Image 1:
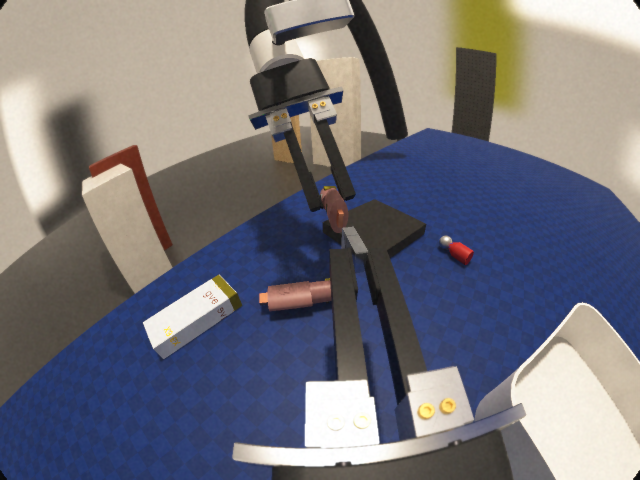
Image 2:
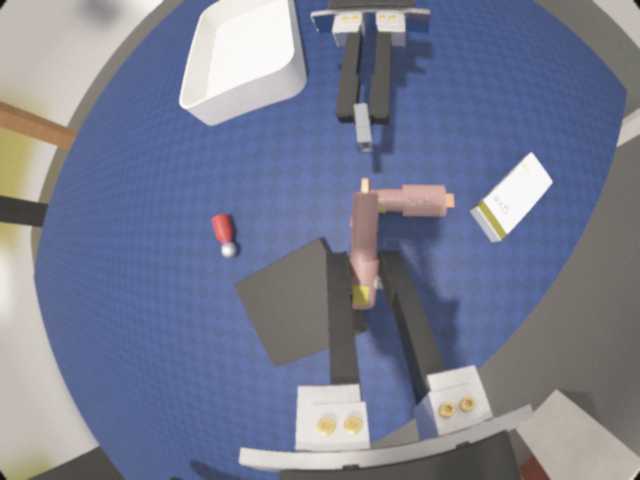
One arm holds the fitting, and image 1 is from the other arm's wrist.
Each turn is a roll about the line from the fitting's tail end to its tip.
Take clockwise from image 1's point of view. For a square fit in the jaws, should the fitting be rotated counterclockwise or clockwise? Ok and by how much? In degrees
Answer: Counterclockwise, 18 degrees

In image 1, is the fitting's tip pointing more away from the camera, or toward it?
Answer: Toward

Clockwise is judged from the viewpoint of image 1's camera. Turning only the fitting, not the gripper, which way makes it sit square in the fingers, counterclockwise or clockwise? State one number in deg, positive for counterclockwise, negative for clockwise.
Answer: 18

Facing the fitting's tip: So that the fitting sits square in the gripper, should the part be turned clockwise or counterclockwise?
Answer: Counterclockwise
